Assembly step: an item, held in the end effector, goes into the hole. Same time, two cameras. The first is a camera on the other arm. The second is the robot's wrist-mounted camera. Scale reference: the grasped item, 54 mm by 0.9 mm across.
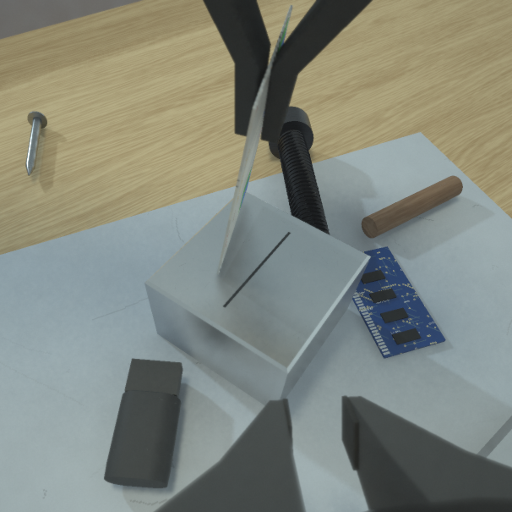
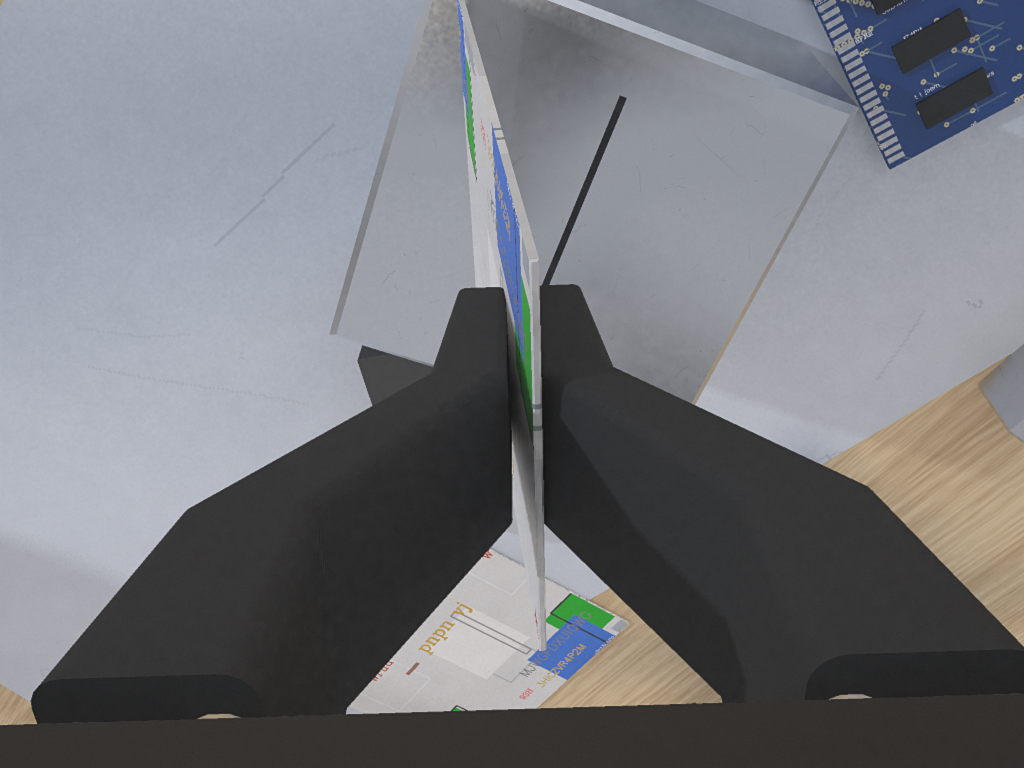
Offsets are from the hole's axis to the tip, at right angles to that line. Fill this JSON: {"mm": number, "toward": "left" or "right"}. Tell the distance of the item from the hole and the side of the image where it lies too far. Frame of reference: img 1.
{"mm": 13.4, "toward": "left"}
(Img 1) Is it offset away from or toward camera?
Away
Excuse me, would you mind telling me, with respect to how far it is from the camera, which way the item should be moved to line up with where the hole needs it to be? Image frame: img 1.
Nearer the camera
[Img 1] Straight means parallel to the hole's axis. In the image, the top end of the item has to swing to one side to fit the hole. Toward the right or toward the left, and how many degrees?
Toward the left, 7.6°
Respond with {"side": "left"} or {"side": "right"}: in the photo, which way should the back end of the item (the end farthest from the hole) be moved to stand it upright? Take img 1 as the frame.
{"side": "left"}
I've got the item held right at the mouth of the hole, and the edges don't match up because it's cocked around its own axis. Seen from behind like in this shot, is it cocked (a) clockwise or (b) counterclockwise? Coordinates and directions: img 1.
b
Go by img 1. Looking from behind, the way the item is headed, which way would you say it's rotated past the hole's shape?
Counterclockwise.
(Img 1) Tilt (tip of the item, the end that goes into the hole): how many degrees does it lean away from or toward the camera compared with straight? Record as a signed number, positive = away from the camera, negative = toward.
5.4°
